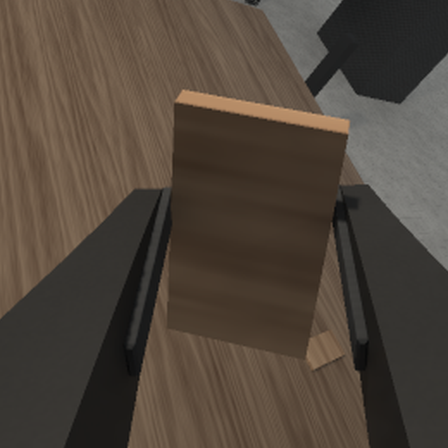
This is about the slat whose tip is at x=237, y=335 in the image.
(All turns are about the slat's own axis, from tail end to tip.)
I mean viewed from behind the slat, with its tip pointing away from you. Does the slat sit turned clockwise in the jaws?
Yes
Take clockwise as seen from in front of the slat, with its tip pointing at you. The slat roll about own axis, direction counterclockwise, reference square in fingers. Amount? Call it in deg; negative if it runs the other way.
+11
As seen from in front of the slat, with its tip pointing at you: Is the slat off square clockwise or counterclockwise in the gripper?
Counterclockwise
